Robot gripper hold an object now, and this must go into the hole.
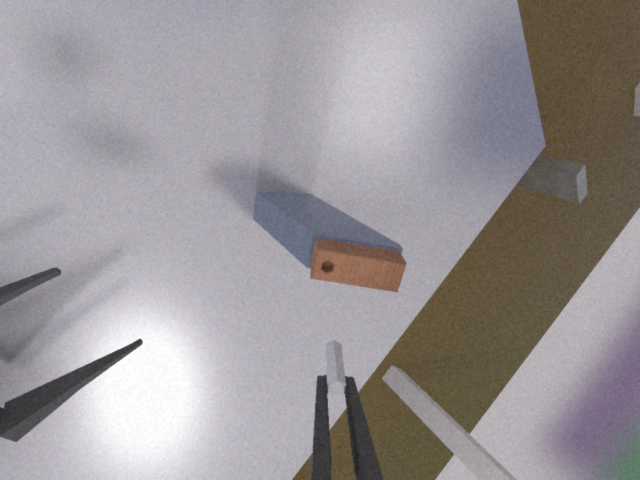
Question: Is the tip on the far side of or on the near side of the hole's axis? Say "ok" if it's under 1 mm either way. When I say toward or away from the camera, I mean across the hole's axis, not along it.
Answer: far side
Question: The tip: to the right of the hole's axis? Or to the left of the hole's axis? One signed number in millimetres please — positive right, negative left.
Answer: -1.6
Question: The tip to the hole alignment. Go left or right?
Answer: right
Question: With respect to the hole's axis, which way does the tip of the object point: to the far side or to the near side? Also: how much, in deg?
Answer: far side, 6°
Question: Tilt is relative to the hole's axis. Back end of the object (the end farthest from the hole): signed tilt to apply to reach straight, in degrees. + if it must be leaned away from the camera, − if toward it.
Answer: 6°
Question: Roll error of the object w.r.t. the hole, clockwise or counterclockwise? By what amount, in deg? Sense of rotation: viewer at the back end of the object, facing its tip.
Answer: counterclockwise, 7°
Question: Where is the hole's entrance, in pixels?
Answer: (327, 267)
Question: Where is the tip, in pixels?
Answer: (333, 347)
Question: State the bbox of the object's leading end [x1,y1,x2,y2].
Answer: [326, 340, 340, 353]
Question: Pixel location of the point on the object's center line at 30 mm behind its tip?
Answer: (336, 386)
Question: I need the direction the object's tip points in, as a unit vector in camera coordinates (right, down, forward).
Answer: [0.00, -0.27, 0.96]
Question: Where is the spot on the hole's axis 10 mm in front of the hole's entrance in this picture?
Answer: (328, 273)
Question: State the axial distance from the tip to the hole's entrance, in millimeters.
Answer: 81.1 mm
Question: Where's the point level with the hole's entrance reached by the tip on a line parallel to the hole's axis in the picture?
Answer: (326, 275)
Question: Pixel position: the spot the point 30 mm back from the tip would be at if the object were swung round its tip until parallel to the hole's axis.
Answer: (337, 391)
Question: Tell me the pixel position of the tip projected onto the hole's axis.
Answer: (335, 336)
